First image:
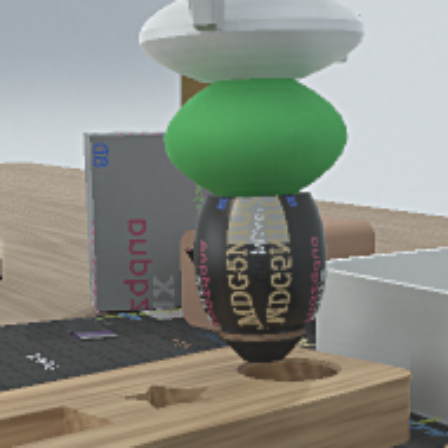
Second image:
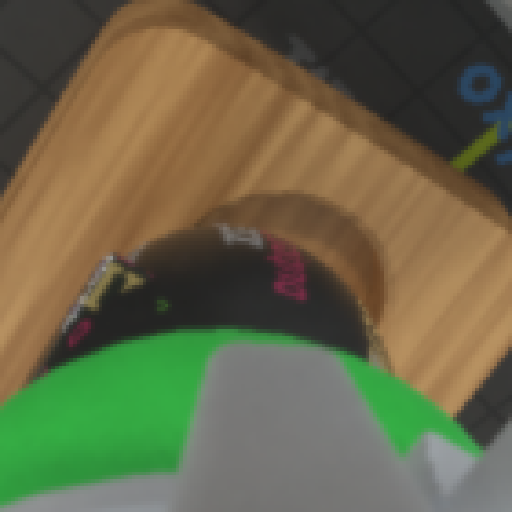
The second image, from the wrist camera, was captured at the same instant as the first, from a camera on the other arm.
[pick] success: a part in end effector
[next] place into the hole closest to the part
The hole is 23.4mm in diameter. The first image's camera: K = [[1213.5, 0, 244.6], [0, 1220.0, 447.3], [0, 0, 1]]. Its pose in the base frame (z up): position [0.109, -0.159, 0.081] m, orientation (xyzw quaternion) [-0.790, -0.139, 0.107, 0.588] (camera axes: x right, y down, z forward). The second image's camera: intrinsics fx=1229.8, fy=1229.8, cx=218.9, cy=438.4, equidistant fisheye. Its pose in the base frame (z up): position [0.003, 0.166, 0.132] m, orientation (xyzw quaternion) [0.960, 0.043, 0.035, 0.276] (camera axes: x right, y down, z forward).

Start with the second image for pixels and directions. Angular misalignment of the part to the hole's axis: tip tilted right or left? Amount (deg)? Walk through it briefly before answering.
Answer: Tip at (219, 308)
10 mm back along its center line: (219, 351)
If it were straight, that would be at (223, 354)
The difference has a component of 4.0 px left
At about 10.38 px/mm, that's 4.0 / 10.38 = 0.4 mm
Its tail end leans asin(0.4 / 10) = 2° that way, so its tip points right
Answer: 2° right

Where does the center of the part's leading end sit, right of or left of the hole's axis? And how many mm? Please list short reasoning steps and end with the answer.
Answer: Tip at (219, 308), hole at (277, 303)
Gap along the axis ≈ 2.1 mm
Pushed straight in, it lands at (218, 300)
Its miss has a component of 58.4 px left
Scale that way ≈ 9.51 px/mm
Offset = 58.4 / 9.51 = 6.1 mm
Answer: 6.1 mm left

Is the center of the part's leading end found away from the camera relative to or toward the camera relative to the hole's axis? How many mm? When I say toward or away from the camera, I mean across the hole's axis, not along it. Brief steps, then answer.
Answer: The second image: tip at (219, 308), hole at (277, 303)
The first image: tip at (264, 358), hole at (289, 369)
Let g be the gap along the axis, d the offset away from the second image's camera, and s the offset to the right in the second image
s ≈ -6.1 mm
In the second image it looks -0.6 mm out along the axis: 0.44 g + 0.89 d + 0.05 s = -0.6
In the first image it looks 2.4 mm out along the axis: 0.97 g - 0.22 d - 0.02 s = 2.4
Solving: g = 2.0 mm, d = -1.3 mm
Answer: 1.3 mm toward

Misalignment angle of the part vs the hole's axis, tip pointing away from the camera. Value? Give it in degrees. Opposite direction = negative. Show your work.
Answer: If it were straight, the part would be seen about 26° from end-on
It's seen about 24° from end-on
Its tail end leans 26 - 24 = 2° toward the camera, so its tip points away from the camera
Answer: +2
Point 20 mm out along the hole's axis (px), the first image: (289, 285)
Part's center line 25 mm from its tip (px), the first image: (260, 253)
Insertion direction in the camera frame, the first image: [0.01, 0.96, 0.29]
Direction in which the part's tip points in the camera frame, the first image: [0.04, 0.97, 0.25]
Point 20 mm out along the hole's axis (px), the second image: (296, 399)
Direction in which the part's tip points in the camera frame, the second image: [0.00, -0.51, 0.86]
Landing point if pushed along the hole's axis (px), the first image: (264, 367)
